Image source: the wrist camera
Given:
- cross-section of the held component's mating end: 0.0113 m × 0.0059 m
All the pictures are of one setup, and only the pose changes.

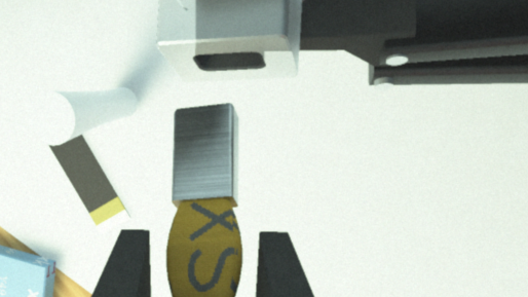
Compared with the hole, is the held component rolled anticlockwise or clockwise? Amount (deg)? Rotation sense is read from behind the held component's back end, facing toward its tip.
0°
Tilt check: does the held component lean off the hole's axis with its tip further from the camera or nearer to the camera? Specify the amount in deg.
Further, 10°
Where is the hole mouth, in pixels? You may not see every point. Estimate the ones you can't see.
(229, 61)
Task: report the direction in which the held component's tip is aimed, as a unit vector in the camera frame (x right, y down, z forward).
[0.02, -0.97, 0.23]

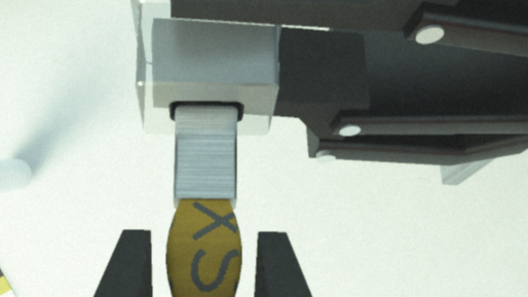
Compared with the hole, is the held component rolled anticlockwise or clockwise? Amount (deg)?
0°
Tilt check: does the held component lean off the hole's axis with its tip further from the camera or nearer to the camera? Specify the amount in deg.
0°
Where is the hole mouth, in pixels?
(206, 112)
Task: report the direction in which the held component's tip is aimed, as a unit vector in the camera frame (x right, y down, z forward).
[0.02, -0.97, 0.23]

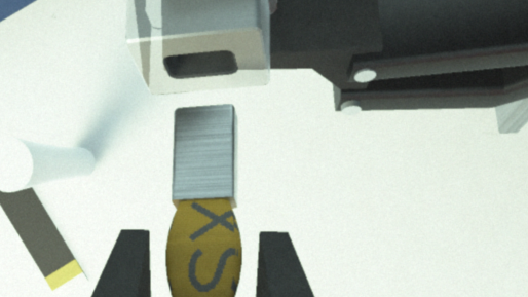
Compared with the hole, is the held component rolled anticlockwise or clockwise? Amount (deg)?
Clockwise, 1°
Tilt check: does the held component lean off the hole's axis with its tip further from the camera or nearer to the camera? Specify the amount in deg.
0°
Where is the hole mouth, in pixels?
(200, 65)
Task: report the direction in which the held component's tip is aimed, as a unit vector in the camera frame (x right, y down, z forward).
[0.02, -0.97, 0.23]

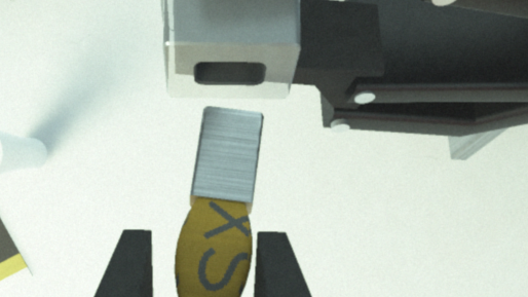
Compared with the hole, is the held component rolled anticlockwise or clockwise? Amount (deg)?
0°
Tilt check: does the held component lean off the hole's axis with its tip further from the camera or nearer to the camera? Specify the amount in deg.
Further, 2°
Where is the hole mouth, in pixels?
(229, 73)
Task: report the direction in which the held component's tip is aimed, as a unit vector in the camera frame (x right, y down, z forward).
[0.14, -0.96, 0.26]

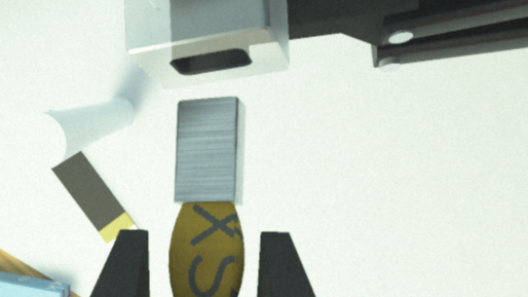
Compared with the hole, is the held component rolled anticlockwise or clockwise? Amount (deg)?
Anticlockwise, 2°
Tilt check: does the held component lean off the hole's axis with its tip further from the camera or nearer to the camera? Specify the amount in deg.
Nearer, 2°
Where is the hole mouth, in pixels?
(211, 62)
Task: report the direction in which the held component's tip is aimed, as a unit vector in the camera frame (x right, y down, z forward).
[0.04, -1.00, 0.02]

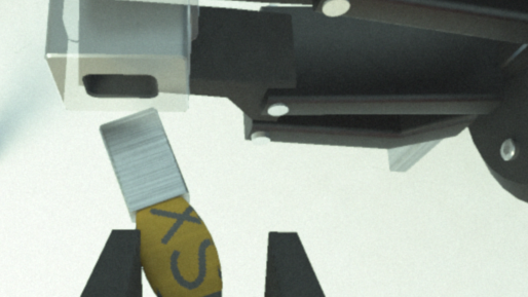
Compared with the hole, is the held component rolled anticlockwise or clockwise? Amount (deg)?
0°
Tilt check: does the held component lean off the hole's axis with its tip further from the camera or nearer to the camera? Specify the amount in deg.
Further, 4°
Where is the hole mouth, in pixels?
(121, 86)
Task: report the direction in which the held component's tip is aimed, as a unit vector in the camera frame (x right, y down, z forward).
[-0.34, -0.91, 0.23]

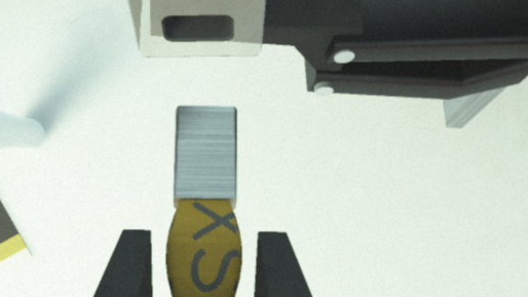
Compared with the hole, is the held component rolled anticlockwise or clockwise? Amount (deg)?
Clockwise, 2°
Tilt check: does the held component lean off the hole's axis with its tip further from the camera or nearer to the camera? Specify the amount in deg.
0°
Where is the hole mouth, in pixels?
(198, 28)
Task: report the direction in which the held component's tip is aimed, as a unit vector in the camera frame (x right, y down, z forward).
[0.02, -0.97, 0.23]

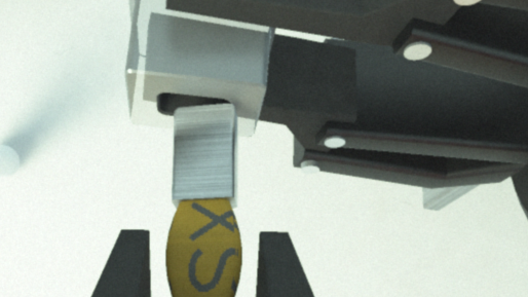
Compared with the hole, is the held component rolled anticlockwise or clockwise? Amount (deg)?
Anticlockwise, 13°
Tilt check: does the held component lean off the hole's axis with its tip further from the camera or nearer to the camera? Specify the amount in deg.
Nearer, 1°
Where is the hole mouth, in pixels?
(193, 107)
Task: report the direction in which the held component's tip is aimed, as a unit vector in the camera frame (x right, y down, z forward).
[0.02, -0.97, 0.23]
